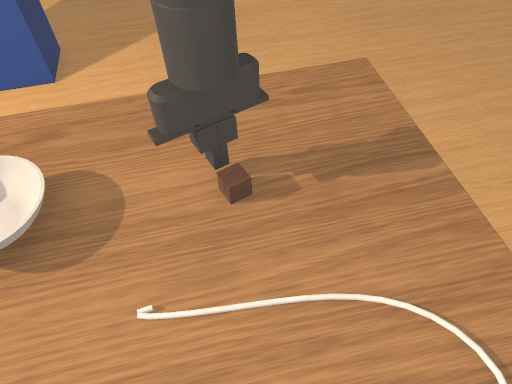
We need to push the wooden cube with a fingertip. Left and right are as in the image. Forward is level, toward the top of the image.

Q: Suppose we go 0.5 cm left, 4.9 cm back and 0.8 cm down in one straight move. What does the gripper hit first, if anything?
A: The wooden cube
